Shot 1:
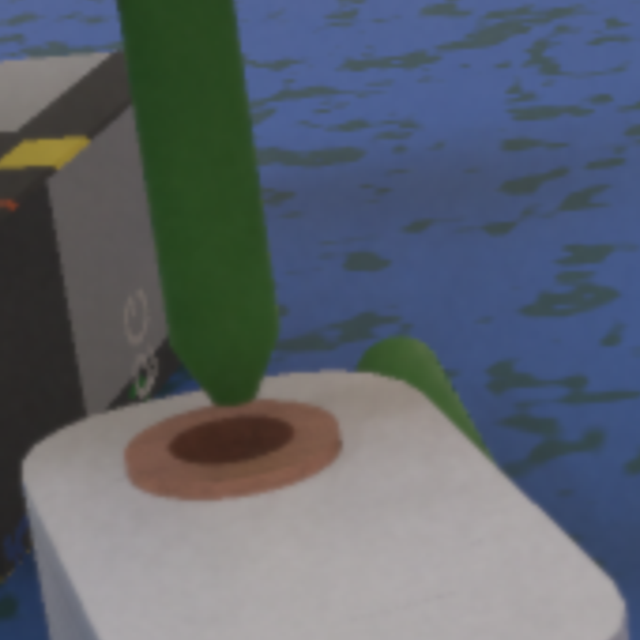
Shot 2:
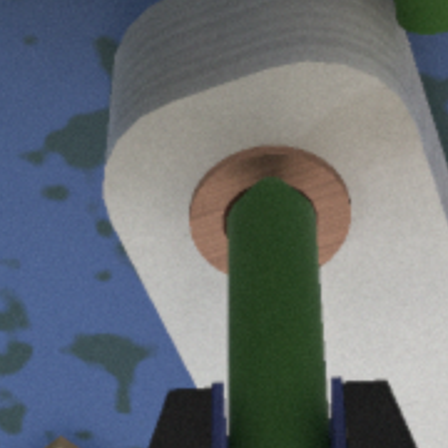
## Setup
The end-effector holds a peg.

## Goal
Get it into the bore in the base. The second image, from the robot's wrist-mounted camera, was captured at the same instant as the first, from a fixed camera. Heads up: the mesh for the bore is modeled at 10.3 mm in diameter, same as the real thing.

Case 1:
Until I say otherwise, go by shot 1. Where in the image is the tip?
(234, 398)

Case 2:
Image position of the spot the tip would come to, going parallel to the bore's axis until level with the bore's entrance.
(237, 416)

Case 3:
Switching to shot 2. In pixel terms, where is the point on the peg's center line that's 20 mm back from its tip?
(274, 315)

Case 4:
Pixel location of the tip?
(270, 190)

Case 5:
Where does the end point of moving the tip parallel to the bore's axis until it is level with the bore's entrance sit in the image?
(270, 181)

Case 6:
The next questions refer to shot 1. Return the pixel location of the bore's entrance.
(231, 439)

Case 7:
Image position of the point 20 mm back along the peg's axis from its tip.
(199, 166)

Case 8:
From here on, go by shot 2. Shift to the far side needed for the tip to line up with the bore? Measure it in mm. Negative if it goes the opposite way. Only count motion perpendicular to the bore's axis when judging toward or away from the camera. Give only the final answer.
5

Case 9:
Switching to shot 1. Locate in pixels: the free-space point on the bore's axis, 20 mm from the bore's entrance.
(195, 203)

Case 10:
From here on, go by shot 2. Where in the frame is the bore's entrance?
(269, 221)

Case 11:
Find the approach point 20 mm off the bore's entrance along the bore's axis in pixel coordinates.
(273, 344)

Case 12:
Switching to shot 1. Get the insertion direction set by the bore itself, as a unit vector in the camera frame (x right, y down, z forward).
[0.17, 0.93, 0.32]

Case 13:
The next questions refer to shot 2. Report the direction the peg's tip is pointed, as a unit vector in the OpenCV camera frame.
[0.08, -0.74, 0.67]

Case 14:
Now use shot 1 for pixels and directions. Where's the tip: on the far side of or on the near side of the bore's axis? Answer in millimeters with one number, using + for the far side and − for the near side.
5

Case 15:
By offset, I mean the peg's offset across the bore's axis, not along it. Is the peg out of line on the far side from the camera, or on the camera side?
On the far side from the camera, 5 mm.
